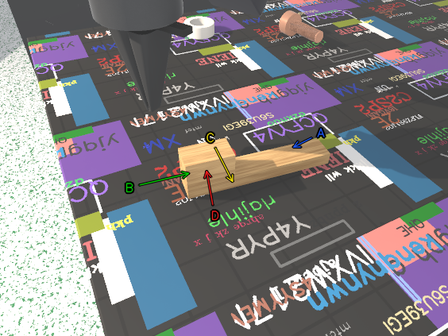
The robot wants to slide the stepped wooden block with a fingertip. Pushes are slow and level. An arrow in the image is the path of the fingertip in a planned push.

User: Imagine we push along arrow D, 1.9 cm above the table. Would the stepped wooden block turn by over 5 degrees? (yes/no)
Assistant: yes
